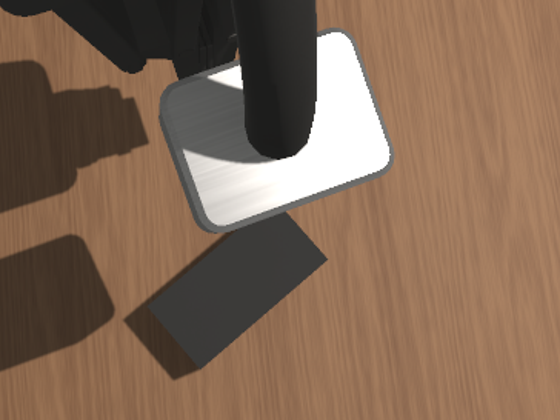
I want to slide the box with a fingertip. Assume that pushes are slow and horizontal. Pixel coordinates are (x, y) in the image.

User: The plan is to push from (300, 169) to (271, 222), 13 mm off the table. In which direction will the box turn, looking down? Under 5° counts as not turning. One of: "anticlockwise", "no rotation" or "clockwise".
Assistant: no rotation
